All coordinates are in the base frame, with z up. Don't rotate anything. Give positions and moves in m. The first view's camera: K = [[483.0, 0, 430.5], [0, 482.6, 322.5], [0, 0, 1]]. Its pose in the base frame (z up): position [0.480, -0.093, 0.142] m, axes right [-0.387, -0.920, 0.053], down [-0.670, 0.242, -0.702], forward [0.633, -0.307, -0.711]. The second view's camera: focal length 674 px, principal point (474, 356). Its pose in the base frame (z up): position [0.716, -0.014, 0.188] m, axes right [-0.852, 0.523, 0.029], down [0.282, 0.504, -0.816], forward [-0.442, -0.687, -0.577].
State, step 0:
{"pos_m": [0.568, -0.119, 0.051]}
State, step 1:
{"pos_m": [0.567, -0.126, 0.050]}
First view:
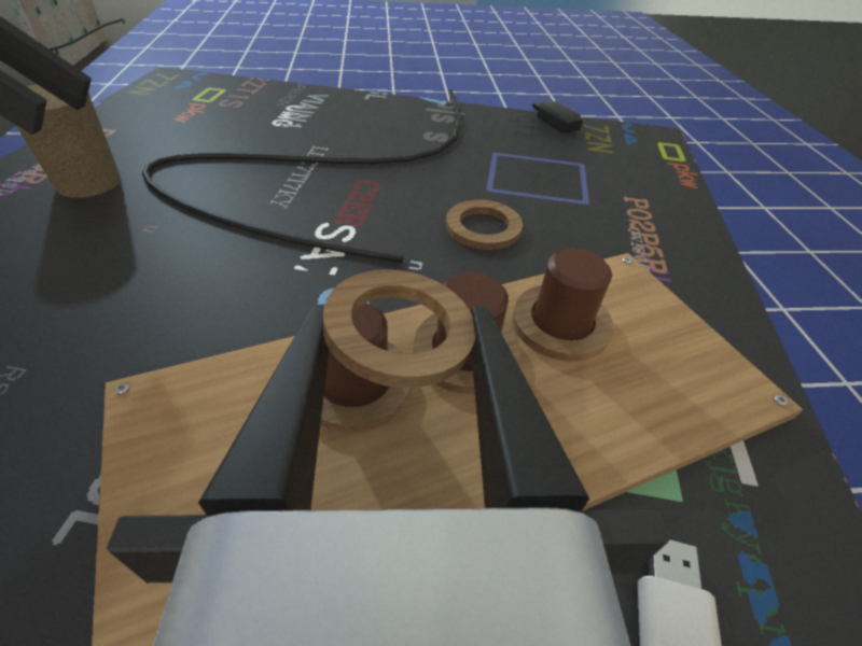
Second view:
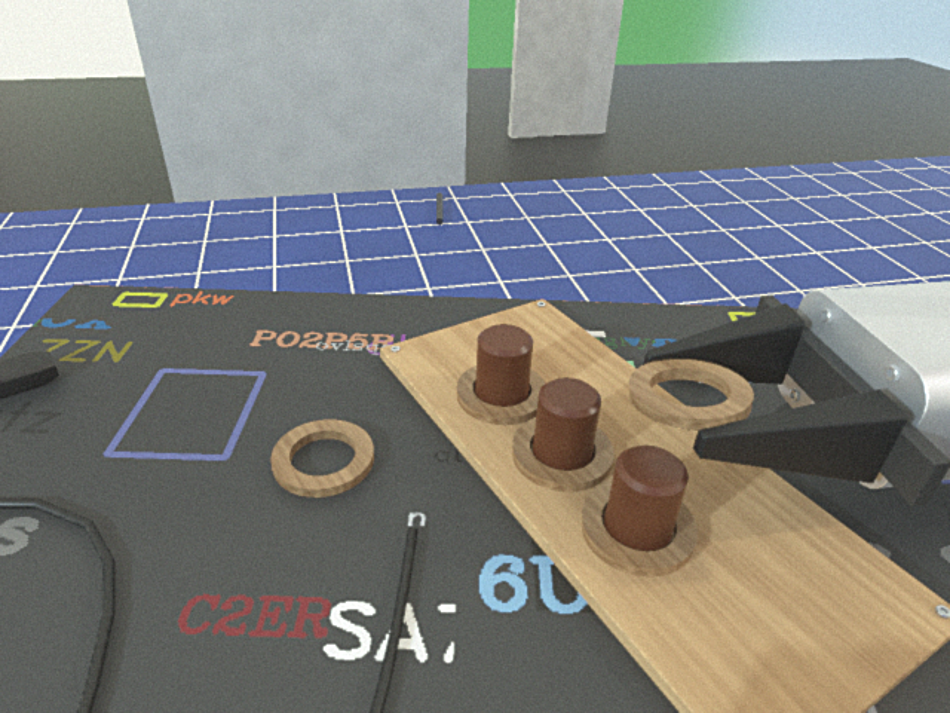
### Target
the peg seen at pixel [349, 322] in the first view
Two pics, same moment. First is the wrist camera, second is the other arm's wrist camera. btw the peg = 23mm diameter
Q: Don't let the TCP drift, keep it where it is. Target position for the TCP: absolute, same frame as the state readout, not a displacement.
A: [0.567, -0.126, 0.050]
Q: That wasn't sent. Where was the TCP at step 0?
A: [0.568, -0.119, 0.051]
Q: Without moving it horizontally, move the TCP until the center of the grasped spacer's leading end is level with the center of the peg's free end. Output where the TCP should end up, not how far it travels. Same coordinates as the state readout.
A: [0.567, -0.126, 0.036]
